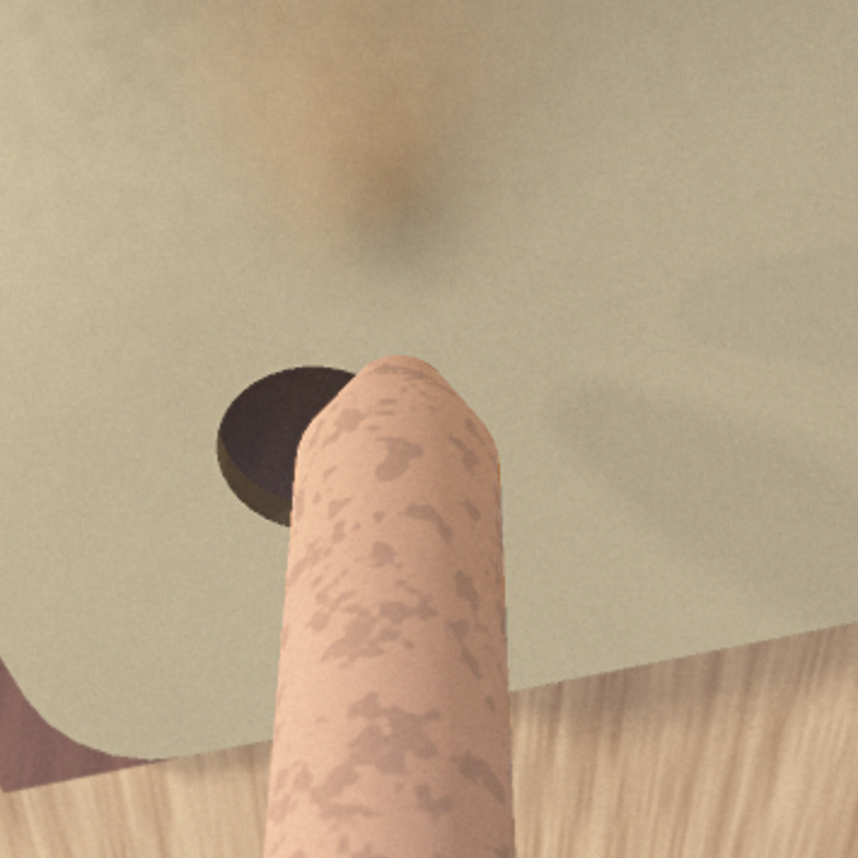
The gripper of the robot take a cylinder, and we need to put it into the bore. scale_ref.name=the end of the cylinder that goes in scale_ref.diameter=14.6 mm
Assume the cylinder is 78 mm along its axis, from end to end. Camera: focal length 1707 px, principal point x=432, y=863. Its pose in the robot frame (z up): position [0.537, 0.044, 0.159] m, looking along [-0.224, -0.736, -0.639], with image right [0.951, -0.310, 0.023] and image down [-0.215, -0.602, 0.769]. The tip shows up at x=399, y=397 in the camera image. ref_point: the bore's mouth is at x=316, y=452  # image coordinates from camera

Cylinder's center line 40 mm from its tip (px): x=391, y=797
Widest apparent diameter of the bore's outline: 201 px
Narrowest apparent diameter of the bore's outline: 164 px
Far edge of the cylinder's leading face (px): x=398, y=438
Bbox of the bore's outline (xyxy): [216, 367, 416, 530]
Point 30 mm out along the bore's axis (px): x=308, y=701
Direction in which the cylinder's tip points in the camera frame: [0.00, -0.77, 0.63]
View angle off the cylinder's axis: 35°
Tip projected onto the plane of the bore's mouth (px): x=397, y=308
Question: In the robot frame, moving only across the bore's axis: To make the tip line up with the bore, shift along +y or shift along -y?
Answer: -y
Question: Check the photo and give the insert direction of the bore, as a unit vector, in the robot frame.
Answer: [0.00, 0.00, -1.00]
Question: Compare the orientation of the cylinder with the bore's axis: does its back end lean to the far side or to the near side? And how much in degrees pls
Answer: 0°
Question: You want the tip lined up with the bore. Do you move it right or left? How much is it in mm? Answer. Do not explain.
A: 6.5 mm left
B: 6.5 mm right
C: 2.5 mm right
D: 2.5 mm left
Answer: A
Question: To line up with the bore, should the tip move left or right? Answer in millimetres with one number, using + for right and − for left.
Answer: -6.5
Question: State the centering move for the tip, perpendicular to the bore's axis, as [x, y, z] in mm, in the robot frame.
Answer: [-11.0, -10.9, 0.0]
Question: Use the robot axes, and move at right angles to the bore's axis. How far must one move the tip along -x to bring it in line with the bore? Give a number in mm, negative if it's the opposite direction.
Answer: 11.0
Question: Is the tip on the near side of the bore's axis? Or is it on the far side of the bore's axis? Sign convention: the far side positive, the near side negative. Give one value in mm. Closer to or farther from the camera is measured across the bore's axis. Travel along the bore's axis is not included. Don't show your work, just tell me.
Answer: -14.0
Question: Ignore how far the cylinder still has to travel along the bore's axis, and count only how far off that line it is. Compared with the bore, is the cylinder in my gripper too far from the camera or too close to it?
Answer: It's too close to the camera.
